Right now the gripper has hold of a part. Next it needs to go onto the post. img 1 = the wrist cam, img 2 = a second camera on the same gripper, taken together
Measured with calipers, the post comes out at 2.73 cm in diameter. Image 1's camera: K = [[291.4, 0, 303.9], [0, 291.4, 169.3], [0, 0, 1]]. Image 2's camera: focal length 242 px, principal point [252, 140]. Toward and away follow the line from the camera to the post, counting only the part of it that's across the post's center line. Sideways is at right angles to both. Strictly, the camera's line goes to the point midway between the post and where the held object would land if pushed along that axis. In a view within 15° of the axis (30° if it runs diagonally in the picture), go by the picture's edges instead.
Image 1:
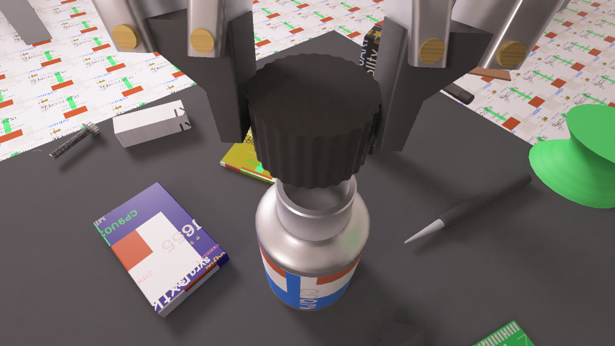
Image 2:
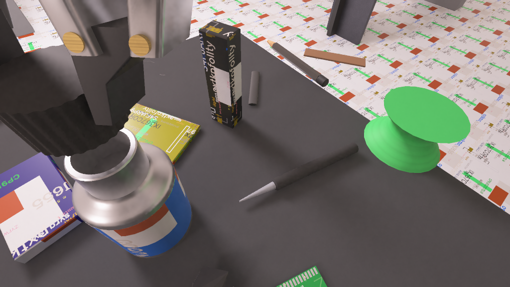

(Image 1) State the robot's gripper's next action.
Shift the part 2.4 mm to the right and 4.0 mm nearer to the camera. Then push it straight on.
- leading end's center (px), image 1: [311, 142]
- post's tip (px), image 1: [316, 181]
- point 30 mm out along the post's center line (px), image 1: [322, 111]
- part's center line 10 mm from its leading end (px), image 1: [312, 117]
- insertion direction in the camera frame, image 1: [-0.02, 0.62, 0.78]
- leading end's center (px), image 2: [81, 118]
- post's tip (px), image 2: [101, 150]
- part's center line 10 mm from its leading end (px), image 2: [65, 97]
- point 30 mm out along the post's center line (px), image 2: [54, 92]
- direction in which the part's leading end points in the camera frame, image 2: [-0.02, 0.62, 0.78]
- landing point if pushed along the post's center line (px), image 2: [100, 142]
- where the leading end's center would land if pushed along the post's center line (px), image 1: [309, 171]
